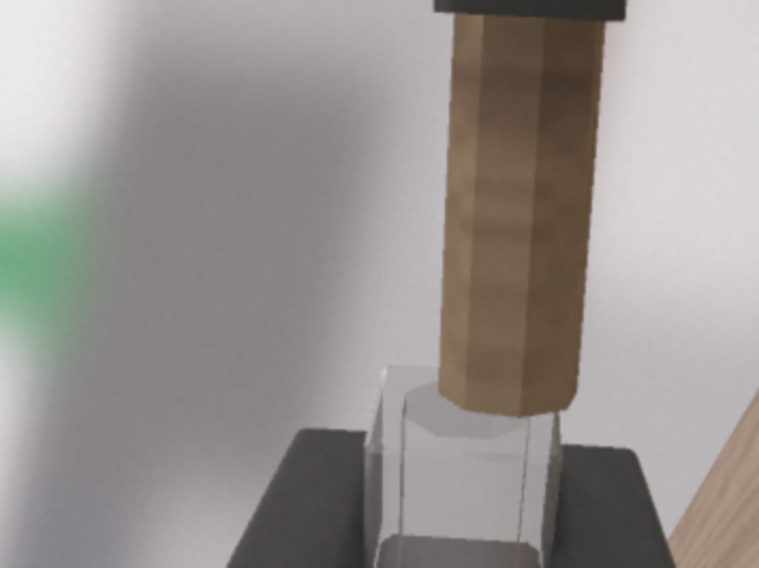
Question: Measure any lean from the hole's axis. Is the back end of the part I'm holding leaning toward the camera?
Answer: No.
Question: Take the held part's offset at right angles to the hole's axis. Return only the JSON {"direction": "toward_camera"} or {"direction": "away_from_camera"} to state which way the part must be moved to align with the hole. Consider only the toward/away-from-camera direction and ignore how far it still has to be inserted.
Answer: {"direction": "away_from_camera"}
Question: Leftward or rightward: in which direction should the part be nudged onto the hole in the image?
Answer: Leftward
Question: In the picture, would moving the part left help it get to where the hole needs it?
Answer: Yes
